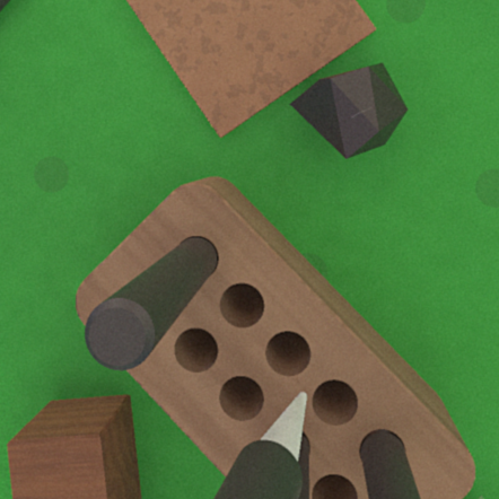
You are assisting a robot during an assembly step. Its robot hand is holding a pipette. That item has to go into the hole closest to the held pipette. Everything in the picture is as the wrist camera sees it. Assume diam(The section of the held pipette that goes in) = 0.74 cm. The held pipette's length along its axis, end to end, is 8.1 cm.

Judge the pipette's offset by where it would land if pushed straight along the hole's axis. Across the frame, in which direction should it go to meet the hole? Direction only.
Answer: left
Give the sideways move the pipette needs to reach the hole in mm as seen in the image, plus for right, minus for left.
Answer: -3.4 mm
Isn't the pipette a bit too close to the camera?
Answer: Yes
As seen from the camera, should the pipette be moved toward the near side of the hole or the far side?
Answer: far
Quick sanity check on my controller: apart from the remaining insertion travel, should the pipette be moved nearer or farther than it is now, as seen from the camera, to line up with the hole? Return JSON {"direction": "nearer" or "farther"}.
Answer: {"direction": "farther"}
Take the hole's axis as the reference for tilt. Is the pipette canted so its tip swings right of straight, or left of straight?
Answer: Right
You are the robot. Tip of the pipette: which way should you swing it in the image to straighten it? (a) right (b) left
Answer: b
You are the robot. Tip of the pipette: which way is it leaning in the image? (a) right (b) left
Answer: a
